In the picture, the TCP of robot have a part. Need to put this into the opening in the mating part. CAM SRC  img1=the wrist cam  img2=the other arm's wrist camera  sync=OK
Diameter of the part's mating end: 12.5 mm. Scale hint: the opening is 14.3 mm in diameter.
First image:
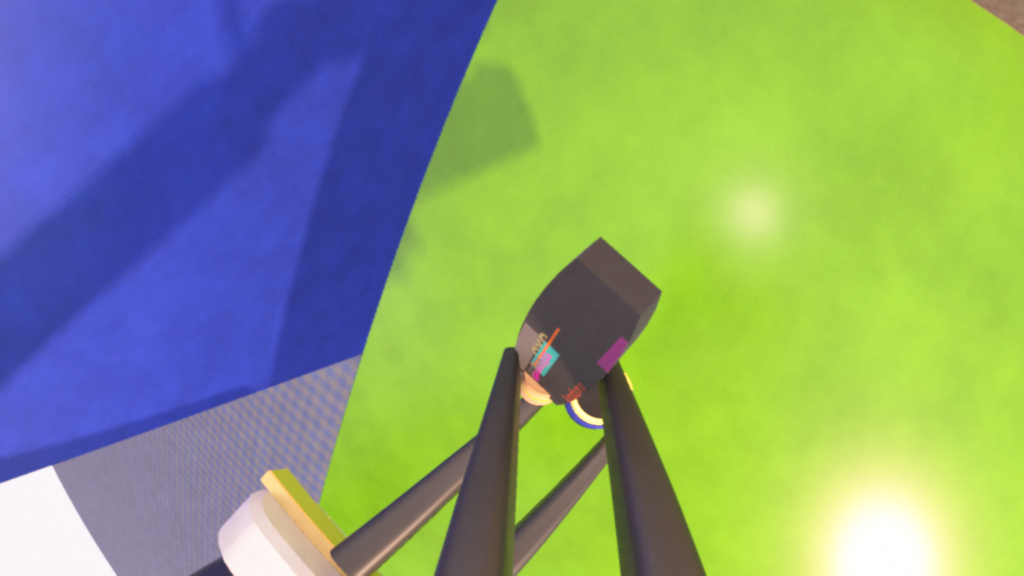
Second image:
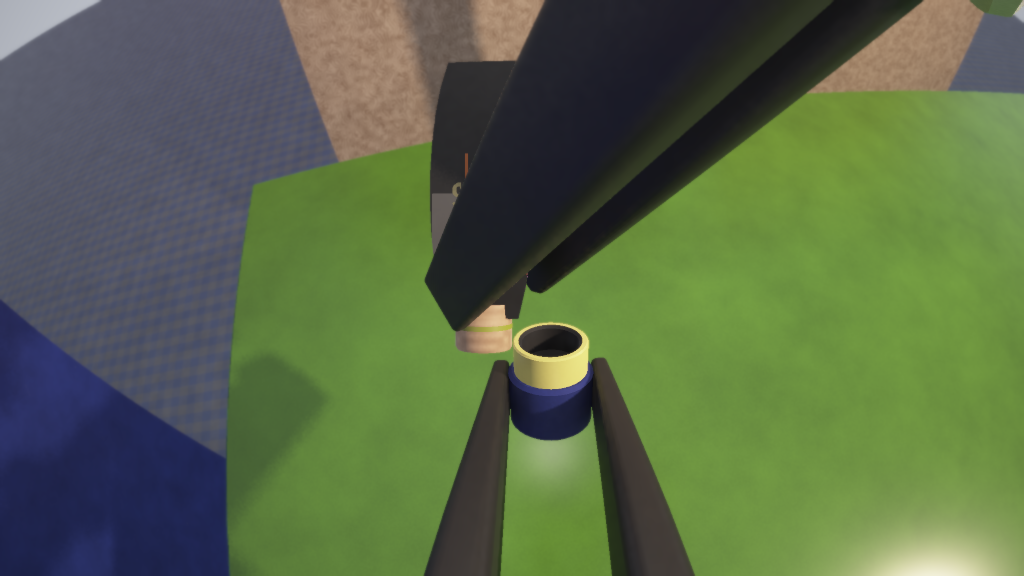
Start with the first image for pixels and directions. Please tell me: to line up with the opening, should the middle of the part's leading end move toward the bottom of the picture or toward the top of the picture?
down
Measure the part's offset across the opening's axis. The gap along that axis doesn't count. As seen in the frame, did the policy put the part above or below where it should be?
Above
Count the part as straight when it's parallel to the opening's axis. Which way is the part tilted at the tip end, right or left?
Left
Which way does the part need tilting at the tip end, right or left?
Right
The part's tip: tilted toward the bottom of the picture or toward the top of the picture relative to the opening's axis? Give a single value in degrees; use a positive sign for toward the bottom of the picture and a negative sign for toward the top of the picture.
13
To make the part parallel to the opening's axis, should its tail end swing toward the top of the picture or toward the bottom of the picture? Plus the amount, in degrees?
13° down
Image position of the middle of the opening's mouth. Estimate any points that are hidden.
[601, 392]
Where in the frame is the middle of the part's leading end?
[538, 384]
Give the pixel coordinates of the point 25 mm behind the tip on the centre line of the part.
[562, 353]
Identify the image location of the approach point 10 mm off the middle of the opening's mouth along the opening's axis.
[605, 390]
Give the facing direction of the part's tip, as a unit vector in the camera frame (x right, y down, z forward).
[-0.19, 0.48, 0.86]
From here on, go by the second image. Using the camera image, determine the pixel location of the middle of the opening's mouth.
[550, 340]
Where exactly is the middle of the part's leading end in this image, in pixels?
[483, 347]
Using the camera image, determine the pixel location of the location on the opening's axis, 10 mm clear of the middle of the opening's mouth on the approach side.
[550, 303]
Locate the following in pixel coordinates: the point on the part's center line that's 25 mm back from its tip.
[483, 234]
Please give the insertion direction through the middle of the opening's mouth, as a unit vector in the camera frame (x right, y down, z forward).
[0.04, 0.91, 0.42]
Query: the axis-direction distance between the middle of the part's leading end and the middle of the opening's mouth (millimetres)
5
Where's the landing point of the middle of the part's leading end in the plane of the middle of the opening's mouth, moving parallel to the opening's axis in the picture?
[485, 366]
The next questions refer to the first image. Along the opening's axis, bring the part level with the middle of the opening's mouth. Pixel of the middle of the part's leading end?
[538, 386]
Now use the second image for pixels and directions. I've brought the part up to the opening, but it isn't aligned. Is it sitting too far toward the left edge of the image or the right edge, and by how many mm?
The left edge, 16 mm
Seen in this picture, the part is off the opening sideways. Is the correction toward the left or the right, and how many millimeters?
Toward the right, 16 mm
